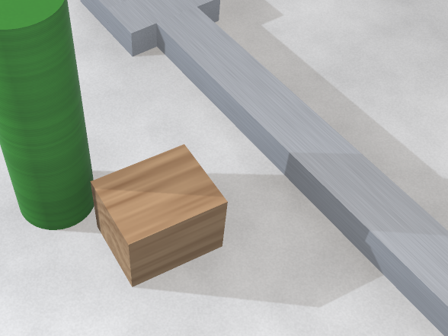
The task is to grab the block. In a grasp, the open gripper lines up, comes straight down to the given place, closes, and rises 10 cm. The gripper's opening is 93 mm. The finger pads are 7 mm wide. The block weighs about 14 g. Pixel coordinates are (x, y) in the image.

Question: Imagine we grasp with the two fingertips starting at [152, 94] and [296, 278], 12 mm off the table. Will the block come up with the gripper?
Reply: No.
